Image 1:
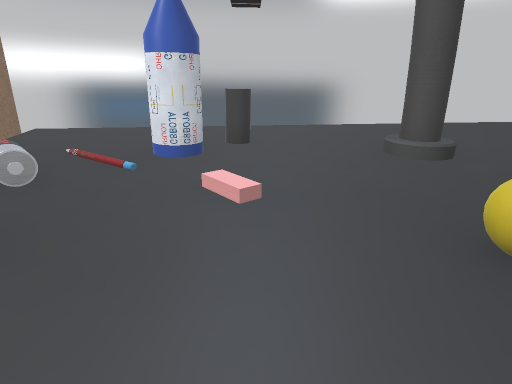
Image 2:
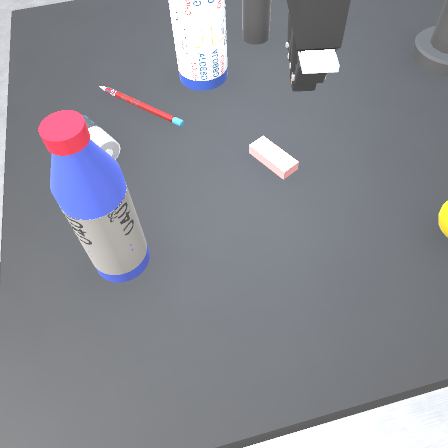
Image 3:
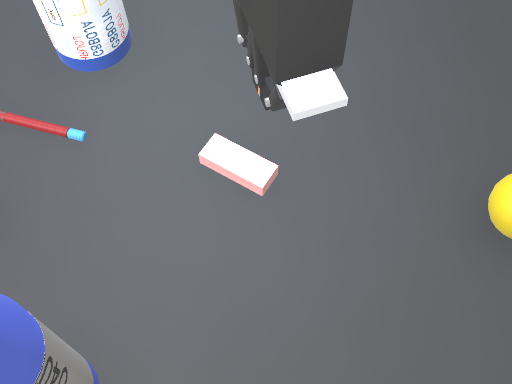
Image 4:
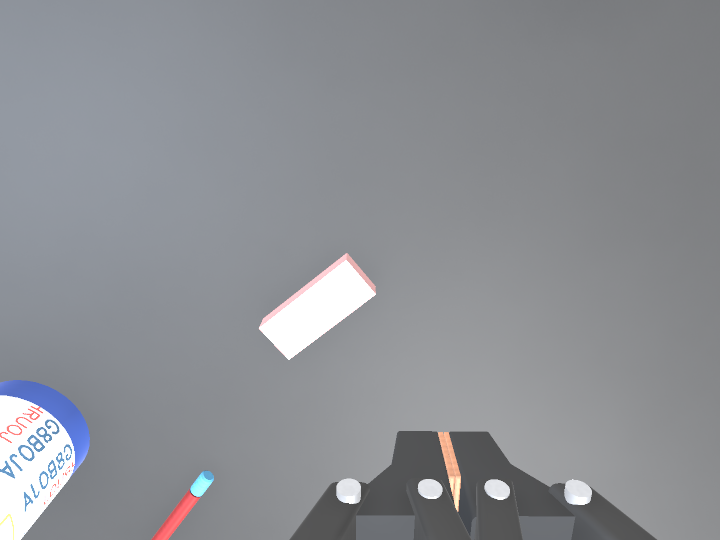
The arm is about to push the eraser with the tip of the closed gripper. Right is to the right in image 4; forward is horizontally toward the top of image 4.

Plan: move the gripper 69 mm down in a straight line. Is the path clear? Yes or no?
Yes
